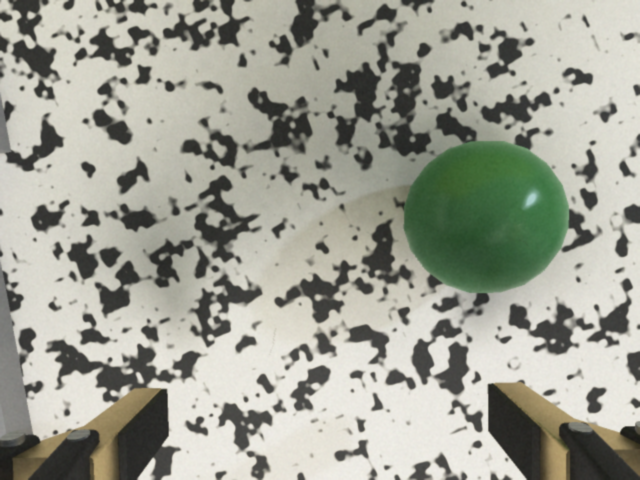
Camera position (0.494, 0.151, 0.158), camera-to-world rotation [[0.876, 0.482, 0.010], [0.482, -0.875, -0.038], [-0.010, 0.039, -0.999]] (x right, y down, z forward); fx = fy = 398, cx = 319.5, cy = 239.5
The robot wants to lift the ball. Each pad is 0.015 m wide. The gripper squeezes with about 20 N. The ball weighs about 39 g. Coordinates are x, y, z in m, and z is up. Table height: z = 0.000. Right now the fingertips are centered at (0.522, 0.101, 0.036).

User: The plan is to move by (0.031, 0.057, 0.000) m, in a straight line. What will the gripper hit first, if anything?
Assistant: Nothing
